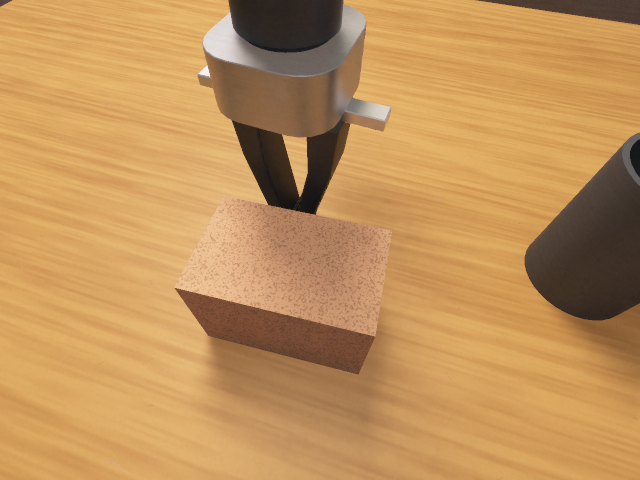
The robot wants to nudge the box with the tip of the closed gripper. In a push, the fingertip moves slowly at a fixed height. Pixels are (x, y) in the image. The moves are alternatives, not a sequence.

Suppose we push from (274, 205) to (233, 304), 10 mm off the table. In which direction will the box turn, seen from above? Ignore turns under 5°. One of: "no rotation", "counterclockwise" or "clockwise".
counterclockwise

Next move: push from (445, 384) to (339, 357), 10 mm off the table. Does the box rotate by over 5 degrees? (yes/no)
yes

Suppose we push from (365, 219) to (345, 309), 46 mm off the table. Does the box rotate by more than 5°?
Yes.

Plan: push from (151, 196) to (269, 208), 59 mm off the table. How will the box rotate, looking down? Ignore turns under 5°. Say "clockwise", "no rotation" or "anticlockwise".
clockwise

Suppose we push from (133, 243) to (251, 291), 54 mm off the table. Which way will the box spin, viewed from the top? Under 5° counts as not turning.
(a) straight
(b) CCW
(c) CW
b

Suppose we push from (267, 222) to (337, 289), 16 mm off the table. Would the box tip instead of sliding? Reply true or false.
false

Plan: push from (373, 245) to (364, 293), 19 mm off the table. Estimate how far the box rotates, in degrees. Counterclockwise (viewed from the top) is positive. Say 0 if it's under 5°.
-22

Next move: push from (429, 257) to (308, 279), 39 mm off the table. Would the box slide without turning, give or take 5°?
Yes

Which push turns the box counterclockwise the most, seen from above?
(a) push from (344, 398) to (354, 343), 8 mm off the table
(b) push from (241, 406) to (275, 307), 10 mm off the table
(a)
